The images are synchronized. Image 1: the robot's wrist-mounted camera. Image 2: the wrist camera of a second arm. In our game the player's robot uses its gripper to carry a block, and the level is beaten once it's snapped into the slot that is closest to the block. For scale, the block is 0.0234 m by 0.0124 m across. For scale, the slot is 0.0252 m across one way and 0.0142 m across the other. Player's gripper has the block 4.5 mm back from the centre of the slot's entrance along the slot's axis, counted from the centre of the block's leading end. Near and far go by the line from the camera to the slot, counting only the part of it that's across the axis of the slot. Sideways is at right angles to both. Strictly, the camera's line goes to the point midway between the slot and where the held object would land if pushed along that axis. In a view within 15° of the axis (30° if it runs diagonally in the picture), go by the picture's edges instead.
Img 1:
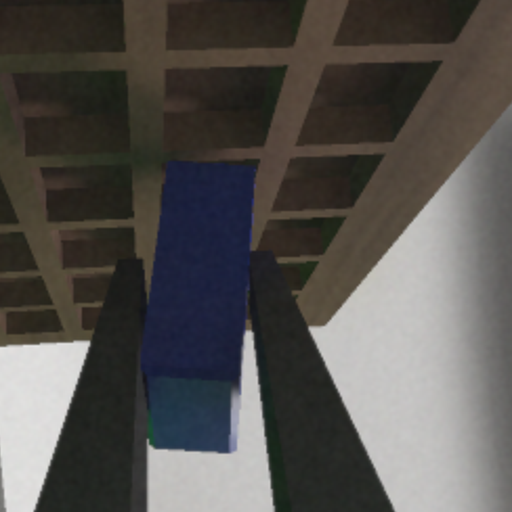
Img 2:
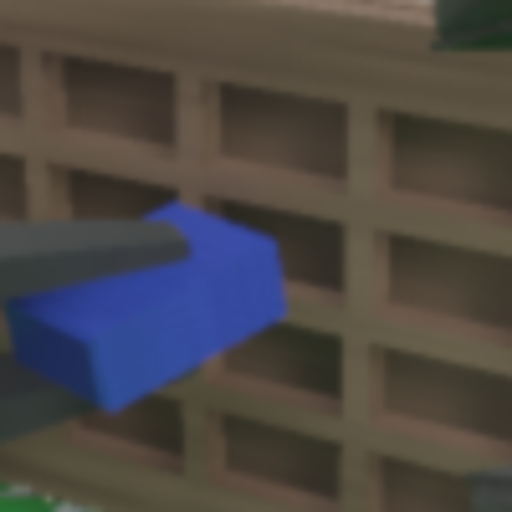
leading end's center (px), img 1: (212, 209)
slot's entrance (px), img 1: (206, 190)
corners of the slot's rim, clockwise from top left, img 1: (162, 162), (260, 158), (244, 213), (160, 217)
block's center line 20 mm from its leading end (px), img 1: (200, 321)
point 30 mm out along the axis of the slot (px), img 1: (221, 380)
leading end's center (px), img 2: (234, 254)
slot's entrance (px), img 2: (272, 251)
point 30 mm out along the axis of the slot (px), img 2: (167, 321)
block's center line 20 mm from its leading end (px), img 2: (131, 309)
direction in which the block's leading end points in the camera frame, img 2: [0.74, -0.42, 0.53]
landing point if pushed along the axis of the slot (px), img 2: (249, 245)
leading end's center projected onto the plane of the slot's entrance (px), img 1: (209, 181)
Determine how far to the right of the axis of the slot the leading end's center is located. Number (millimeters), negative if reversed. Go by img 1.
1
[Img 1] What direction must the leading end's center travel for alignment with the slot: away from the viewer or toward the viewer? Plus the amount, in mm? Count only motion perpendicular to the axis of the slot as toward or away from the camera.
4 mm away
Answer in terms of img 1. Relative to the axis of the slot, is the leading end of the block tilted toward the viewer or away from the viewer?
away
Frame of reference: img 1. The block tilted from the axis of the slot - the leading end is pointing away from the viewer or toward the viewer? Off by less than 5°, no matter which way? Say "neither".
away
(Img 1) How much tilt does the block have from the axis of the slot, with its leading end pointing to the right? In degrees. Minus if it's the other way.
8
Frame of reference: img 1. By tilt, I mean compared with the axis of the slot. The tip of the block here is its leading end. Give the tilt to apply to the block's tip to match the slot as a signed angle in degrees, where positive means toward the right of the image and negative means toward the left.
-8°
